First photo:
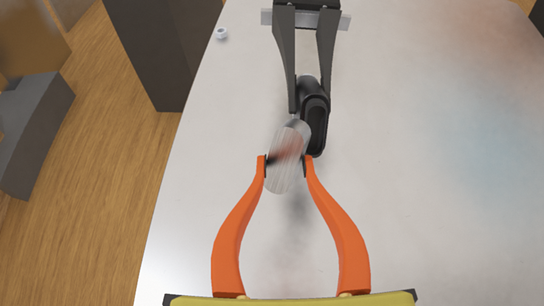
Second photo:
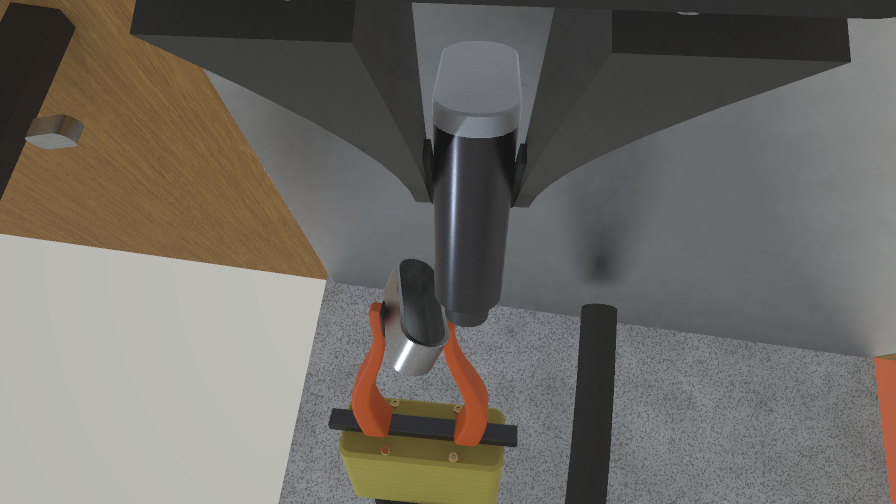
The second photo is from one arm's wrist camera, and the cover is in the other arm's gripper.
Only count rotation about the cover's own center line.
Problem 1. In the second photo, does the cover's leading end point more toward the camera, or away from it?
Toward
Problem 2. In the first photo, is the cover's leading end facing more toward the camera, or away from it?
Away
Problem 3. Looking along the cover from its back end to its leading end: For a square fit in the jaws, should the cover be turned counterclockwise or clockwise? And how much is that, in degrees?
Counterclockwise, 15°
